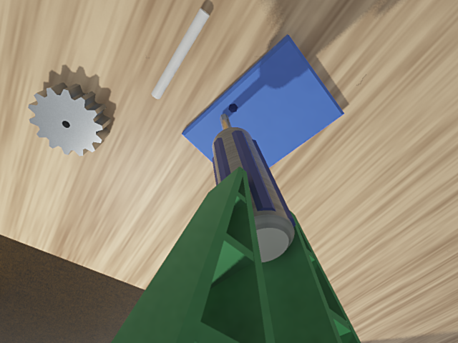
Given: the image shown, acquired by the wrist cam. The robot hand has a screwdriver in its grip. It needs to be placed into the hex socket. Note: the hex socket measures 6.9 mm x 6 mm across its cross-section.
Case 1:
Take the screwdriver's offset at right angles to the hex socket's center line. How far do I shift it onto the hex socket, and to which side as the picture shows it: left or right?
6.0 mm to the right

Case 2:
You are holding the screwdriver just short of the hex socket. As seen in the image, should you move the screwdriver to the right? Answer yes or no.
Yes

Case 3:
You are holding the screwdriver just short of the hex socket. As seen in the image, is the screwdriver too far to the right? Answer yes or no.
No

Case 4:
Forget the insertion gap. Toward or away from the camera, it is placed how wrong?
Too far away from the camera

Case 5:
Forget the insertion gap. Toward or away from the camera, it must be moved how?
Toward the camera

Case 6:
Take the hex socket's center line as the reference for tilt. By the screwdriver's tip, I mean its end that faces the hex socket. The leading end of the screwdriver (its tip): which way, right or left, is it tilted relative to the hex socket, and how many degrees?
Left, 9.1°

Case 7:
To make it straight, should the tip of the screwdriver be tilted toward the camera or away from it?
The tip should be tilted 1.6° away from the camera.

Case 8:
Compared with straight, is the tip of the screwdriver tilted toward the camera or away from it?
The tip is tilted 1.6° toward the camera.
